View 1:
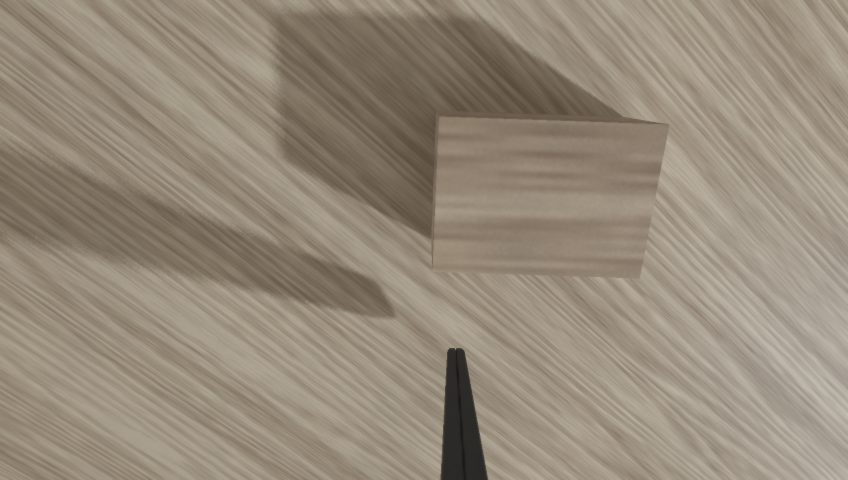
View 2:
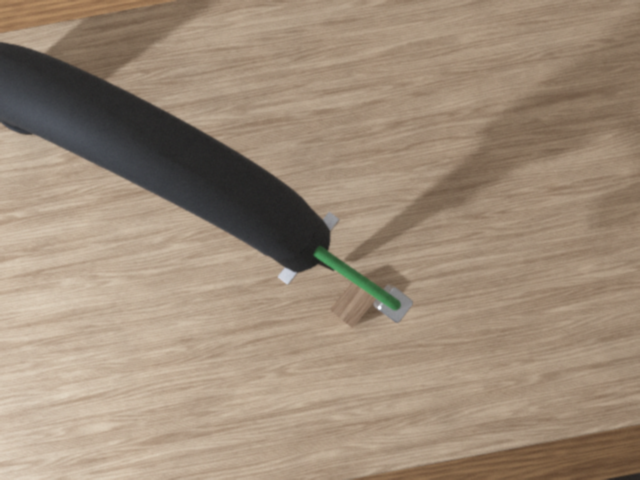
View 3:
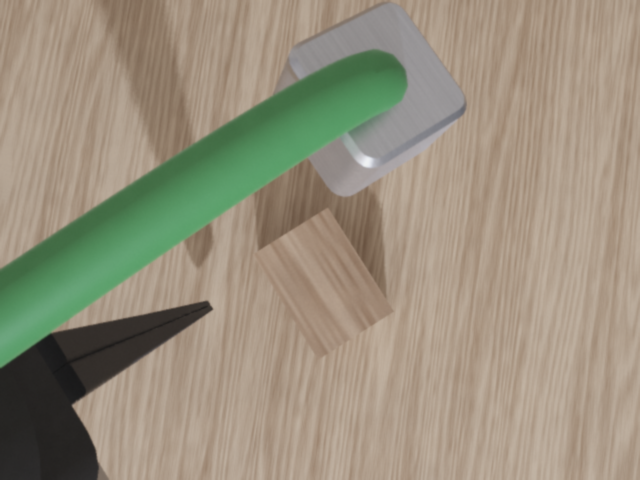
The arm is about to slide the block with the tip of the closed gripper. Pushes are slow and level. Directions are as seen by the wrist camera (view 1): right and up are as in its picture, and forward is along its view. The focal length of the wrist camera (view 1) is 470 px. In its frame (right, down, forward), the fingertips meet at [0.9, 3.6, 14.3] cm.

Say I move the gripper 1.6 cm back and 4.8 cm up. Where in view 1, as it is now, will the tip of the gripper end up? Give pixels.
[458, 195]

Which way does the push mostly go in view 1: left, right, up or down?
up

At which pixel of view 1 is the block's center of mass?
[533, 190]

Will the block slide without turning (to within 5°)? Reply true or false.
false

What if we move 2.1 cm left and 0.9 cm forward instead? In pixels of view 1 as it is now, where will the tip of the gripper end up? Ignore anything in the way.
[387, 351]

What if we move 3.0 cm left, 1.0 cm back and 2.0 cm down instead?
[352, 437]
